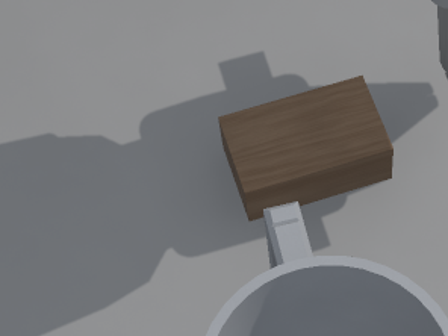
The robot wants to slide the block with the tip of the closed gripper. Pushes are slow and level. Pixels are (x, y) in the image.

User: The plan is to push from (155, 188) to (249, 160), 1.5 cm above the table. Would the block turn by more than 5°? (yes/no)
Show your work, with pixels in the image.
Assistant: In the image, it goes mostly right.
The center of mass is at (305, 148).
The push's line passes through the center of mass.
Pushing right, through the center of mass, slides it with almost no turn.
Answer: no
